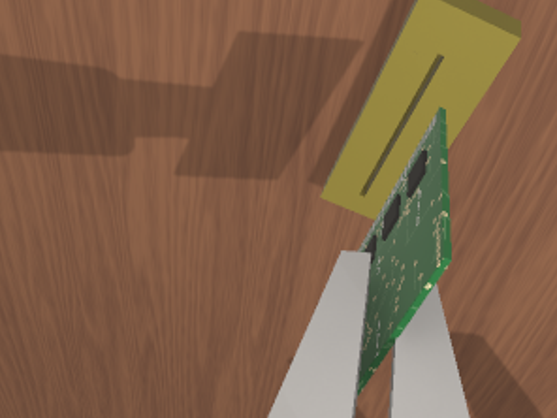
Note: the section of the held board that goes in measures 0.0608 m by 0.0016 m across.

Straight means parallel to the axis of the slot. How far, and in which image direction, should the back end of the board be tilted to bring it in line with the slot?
5.0° to the left

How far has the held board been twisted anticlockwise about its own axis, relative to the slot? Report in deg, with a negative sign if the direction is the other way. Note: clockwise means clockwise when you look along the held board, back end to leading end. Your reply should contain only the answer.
-0.9

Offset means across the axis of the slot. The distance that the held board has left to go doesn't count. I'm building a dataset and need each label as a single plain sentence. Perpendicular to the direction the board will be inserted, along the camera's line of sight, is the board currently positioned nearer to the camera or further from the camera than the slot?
It is positioned nearer to the camera.

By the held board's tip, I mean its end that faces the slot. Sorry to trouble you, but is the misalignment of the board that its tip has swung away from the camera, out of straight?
Yes

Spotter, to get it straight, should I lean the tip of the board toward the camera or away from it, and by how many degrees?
Toward the camera, 9.0°

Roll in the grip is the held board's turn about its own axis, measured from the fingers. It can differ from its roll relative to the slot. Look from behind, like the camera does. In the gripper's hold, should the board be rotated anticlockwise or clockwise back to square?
It should be rotated anticlockwise by 20.4 degrees.

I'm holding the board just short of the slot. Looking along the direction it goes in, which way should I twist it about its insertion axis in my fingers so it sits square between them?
Counterclockwise
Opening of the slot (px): (397, 132)
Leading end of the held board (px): (389, 200)
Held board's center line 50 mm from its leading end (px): (376, 352)
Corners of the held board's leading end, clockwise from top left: (437, 109), (443, 112), (349, 275), (344, 273)
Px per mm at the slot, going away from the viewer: 2.6
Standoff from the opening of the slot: 31.7 mm
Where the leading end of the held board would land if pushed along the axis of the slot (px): (407, 126)
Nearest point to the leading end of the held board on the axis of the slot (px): (378, 206)
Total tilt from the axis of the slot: 10.3 degrees
